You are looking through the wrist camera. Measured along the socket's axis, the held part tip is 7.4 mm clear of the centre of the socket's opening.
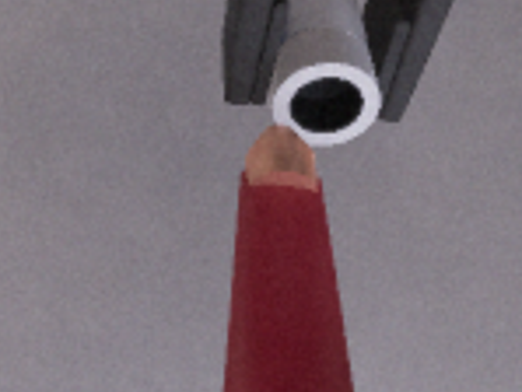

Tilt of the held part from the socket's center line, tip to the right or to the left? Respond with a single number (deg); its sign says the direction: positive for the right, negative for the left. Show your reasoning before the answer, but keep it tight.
Tip at (278, 136)
30 mm back along its center line: (286, 316)
If it were straight, that would be at (295, 306)
The difference has a component of 10.1 px to the left
At about 8.35 px/mm, that's 10.1 / 8.35 = 1.2 mm
Its tail end leans asin(1.2 / 30) = 2° that way, so its tip points to the right
=> 2
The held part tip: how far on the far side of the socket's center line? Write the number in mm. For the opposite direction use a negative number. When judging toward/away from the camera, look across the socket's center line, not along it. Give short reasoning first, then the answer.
Tip at (278, 136), socket at (326, 106)
Gap along the axis ≈ 7.4 mm
Pushed straight in, it lands at (275, 103)
Its miss has a component of 9.9 px nearer to the camera
Scale that way ≈ 5.04 px/mm
Offset = 9.9 / 5.04 = 2.0 mm
=> -2.0
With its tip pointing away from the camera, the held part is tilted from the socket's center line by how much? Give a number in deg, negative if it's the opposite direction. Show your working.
If it were straight, the held part would be seen about 43° from end-on
It's seen about 47° from end-on
Its tail end leans 47 - 43 = 4° further from the camera, so its tip points nearer to the camera
=> -4
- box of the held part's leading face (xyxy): [260, 124, 296, 148]
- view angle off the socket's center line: 42°
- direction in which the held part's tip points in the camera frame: [0.02, -0.64, 0.77]
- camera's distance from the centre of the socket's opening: 13.9 cm
